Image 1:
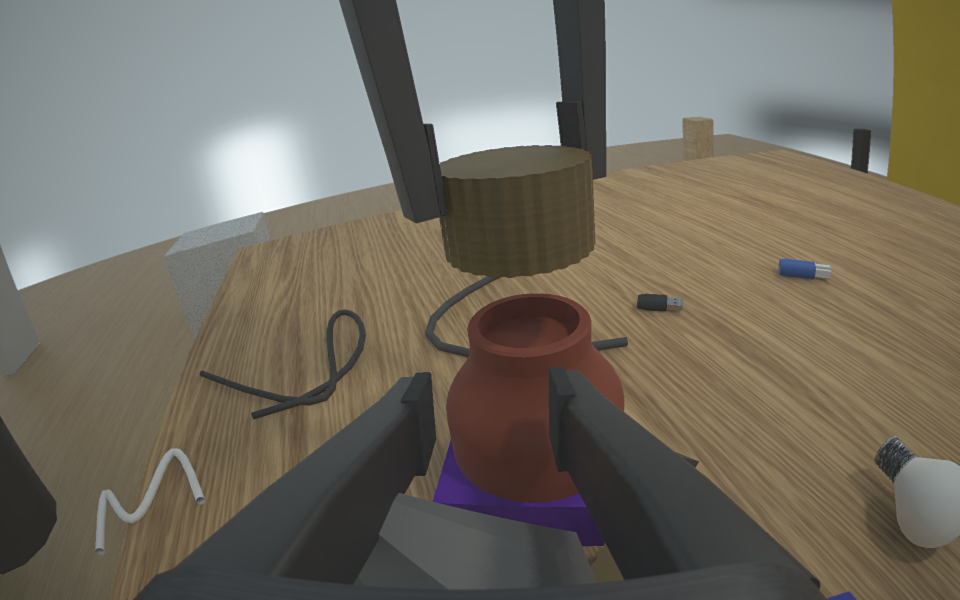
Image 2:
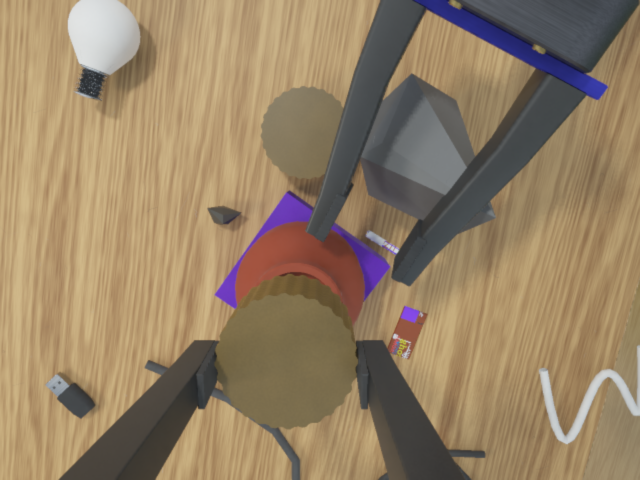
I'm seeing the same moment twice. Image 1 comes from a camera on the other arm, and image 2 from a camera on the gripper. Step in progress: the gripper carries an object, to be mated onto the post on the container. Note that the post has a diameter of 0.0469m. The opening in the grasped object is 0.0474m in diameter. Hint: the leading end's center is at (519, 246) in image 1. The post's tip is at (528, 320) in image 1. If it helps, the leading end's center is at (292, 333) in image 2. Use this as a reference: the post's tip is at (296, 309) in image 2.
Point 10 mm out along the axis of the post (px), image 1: (526, 296)
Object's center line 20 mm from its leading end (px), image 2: (288, 351)
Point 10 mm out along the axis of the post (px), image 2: (294, 315)
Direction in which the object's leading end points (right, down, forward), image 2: [0.00, -0.16, 0.99]
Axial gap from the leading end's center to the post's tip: 29.3 mm
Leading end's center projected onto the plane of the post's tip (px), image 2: (296, 313)
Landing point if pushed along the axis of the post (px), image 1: (526, 318)
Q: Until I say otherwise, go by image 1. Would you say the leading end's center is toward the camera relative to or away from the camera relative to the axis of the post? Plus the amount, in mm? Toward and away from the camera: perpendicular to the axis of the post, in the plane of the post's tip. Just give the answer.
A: 1.7 mm away
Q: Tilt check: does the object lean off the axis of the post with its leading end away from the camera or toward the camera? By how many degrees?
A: 0°
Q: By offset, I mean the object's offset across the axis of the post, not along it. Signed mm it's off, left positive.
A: 0.8 mm
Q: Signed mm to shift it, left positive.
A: -0.8 mm
